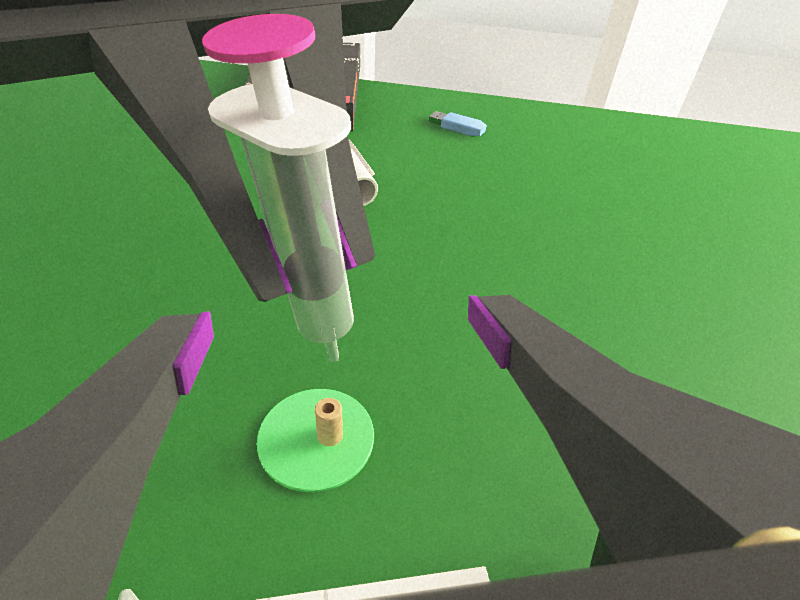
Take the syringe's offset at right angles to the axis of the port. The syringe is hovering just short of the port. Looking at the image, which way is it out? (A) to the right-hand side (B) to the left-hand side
A
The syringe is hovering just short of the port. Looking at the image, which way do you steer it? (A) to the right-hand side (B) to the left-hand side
B
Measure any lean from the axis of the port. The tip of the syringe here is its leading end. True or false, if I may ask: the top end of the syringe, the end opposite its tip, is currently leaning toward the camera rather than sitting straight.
True
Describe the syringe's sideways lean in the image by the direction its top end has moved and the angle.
Left, 6°
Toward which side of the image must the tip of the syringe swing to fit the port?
Left
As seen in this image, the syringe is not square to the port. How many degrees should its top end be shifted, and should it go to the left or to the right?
6 degrees, to the right
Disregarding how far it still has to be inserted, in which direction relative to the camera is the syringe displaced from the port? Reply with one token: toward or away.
away
